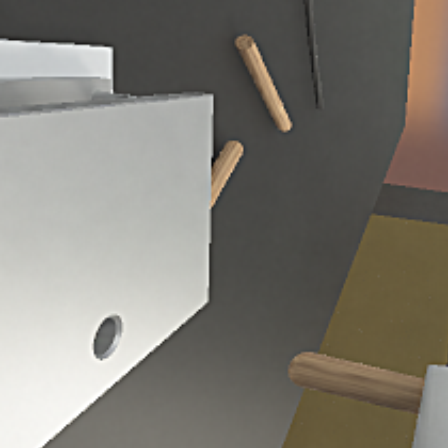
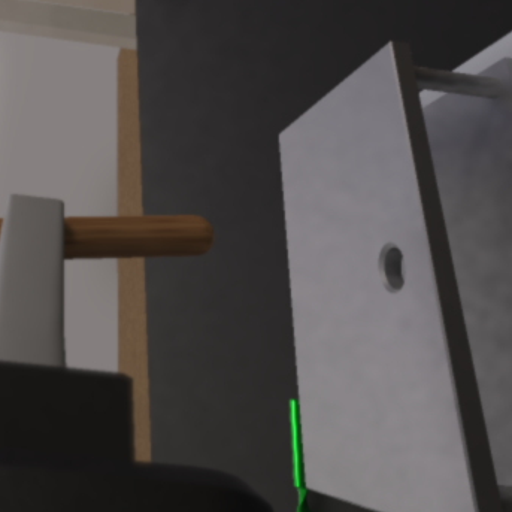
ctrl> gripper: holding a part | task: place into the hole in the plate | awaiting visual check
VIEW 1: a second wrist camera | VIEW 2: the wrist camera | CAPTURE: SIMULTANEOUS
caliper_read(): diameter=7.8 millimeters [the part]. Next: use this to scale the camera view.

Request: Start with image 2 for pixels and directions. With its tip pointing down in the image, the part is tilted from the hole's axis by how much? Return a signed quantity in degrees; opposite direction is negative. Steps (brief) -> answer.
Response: Tip at (212, 235)
20 mm back along its center line: (115, 236)
If it were straight, that would be at (114, 223)
The difference has a component of 13.1 px down in the image
At about 5.34 px/mm, that's 13.1 / 5.34 = 2.5 mm
Its back end leans asin(2.5 / 20) = 7° that way, so its tip points up in the image
=> -7

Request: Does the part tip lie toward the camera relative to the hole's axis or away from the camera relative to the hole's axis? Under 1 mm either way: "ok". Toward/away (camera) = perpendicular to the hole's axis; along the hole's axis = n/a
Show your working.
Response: Image 2: tip at (212, 235), hole at (391, 267)
Image 1: tip at (290, 365), hole at (108, 336)
Let g be the gap along the axis, d the offset away from image 2's camera, and s the offset downward in image 2
s ≈ -2.3 mm
In image 2 it looks 32.3 mm out along the axis: 0.86 g + 0.51 d = 32.3
In image 1 it looks 1.4 mm across the axis (down is positive): -0.94 d + 0.34 s = 1.4
Solving: g = 38.9 mm, d = -2.3 mm
=> toward

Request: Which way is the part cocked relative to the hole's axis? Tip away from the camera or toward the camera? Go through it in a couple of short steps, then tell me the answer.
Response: If it were straight, the part would be seen about 73° from end-on
It's seen about 69° from end-on
Its back end leans 73 - 69 = 4° toward the camera, so its tip points away from the camera
=> away
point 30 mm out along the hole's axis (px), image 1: (247, 353)
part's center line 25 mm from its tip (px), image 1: (395, 390)
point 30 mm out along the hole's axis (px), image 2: (251, 251)
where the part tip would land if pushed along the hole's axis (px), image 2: (397, 256)
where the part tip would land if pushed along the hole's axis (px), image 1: (113, 344)
